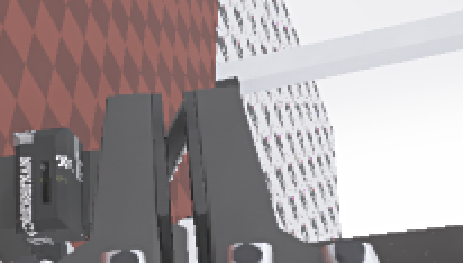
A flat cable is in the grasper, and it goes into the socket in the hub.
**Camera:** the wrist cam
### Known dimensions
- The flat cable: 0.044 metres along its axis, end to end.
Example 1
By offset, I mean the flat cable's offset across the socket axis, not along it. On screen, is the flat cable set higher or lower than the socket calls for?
higher
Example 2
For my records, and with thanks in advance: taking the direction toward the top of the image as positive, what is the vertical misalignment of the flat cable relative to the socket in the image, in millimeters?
+1.7 mm
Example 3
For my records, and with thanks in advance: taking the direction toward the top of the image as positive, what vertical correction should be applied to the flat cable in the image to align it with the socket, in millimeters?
-1.7 mm
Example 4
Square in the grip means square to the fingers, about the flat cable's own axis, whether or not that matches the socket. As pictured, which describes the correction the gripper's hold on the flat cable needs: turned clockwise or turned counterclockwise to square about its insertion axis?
It needs to be turned counterclockwise.
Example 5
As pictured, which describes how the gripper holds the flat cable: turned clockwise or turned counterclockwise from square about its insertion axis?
It's held turned clockwise from square.
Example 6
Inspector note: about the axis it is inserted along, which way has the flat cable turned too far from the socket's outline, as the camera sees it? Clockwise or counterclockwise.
clockwise
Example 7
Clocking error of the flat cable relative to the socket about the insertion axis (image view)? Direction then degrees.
CW 31 deg
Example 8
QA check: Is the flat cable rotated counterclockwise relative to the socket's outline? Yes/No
No
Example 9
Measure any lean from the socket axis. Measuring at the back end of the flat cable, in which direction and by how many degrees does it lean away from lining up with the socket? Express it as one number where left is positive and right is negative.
-10°
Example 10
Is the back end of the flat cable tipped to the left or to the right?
right
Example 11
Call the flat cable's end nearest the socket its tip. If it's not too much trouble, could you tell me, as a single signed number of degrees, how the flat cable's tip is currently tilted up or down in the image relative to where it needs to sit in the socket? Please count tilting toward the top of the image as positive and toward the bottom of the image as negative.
+3°
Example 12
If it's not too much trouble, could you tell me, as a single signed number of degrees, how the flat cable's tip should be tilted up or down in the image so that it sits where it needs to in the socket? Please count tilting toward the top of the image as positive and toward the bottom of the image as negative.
-3°
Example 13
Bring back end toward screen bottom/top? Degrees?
Toward screen top, 3°
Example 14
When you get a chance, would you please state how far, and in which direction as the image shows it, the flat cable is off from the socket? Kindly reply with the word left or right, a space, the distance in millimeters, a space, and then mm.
right 30.9 mm
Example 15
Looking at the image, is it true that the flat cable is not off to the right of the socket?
No
